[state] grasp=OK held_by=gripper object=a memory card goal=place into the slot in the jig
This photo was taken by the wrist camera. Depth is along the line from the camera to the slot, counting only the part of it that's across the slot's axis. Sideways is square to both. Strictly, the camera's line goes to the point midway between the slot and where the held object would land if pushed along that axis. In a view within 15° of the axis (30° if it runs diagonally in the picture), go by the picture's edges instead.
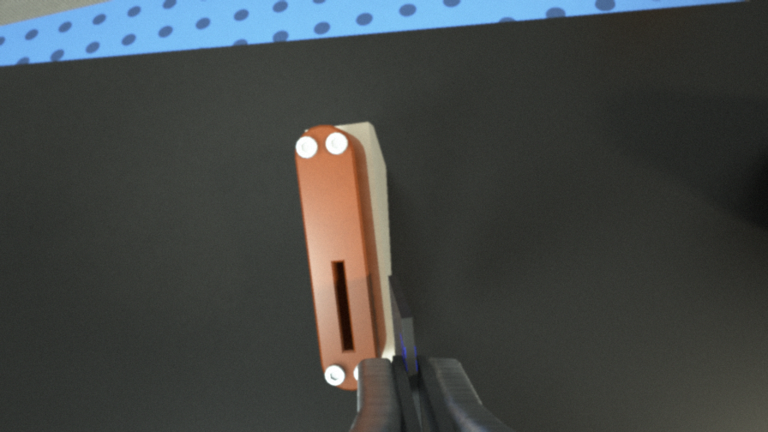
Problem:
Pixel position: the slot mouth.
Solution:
(343, 307)
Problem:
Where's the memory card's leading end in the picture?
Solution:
(396, 319)
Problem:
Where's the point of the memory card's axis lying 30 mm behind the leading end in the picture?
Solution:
(411, 375)
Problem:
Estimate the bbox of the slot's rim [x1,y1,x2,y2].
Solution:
[332, 261, 353, 351]
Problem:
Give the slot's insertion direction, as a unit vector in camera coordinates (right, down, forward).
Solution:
[0.12, -0.09, 0.99]
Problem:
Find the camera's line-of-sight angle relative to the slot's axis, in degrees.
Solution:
21°
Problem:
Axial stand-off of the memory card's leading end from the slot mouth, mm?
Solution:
3.1 mm
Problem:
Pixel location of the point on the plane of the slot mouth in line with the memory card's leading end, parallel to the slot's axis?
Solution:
(397, 316)
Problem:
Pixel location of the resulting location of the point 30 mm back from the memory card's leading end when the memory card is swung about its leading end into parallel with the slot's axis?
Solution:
(382, 371)
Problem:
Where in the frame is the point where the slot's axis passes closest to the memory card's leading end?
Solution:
(340, 310)
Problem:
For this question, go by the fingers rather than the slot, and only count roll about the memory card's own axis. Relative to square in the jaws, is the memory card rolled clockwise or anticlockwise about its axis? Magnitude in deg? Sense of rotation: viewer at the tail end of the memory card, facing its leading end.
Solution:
anticlockwise, 7°
